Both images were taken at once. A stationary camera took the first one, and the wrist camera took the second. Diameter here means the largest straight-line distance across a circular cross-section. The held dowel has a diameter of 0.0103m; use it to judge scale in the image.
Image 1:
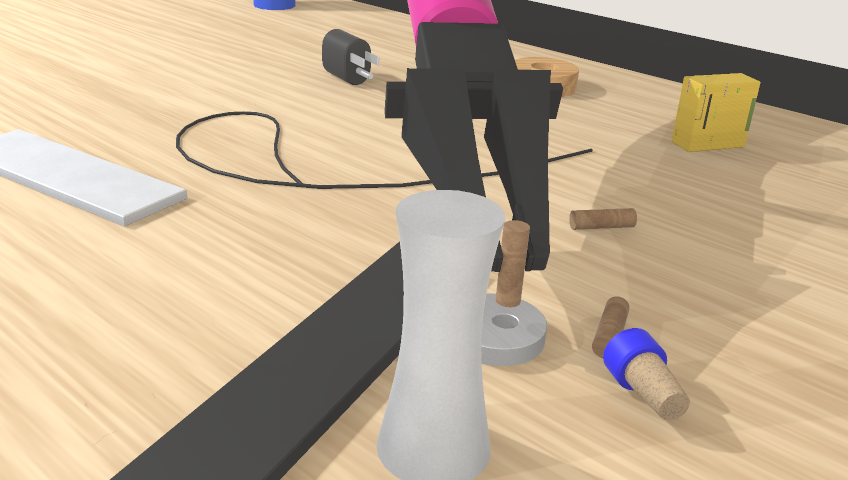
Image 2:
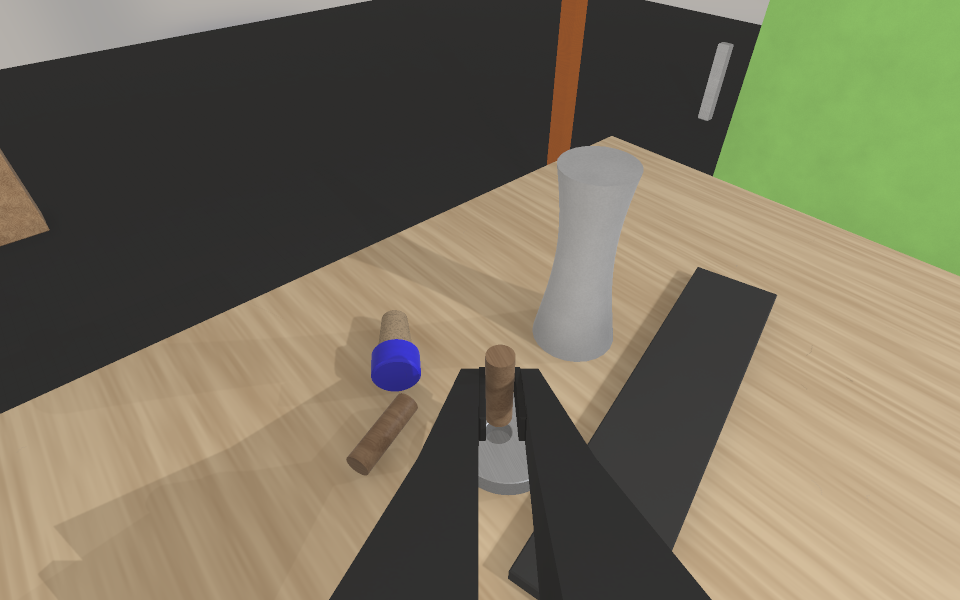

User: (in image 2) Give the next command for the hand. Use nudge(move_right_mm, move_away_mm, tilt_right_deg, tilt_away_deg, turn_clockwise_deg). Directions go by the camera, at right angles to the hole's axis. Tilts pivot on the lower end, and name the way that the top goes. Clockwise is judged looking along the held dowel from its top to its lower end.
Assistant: nudge(0.1, -0.2, 0, 1, 0)
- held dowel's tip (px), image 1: (508, 300)
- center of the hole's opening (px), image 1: (505, 320)
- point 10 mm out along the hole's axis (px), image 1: (507, 300)
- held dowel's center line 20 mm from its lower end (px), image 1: (513, 257)
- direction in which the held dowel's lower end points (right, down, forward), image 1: [-0.05, 0.89, 0.45]
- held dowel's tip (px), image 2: (498, 415)
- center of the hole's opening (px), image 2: (498, 431)
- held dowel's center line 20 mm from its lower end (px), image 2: (499, 382)
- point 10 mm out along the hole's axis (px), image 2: (498, 416)
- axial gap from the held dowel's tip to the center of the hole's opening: 9.9 mm
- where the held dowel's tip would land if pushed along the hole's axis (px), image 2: (498, 430)
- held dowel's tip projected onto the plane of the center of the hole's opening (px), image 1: (505, 321)
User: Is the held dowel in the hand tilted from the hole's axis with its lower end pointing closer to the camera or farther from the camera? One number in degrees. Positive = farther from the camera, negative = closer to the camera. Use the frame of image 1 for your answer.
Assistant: -1
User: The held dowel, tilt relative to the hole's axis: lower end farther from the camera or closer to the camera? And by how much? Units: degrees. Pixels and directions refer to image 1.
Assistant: 1° closer
